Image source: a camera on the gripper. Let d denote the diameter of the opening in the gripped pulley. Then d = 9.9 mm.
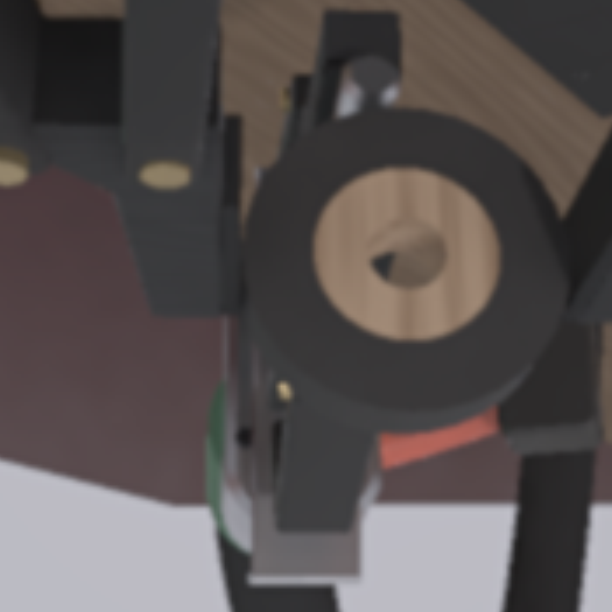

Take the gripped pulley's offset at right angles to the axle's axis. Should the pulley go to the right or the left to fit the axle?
It should go to the left.
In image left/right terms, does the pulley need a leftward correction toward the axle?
Yes
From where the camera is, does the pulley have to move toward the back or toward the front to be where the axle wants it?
back
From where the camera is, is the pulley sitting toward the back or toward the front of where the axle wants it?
front
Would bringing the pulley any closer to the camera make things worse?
Yes
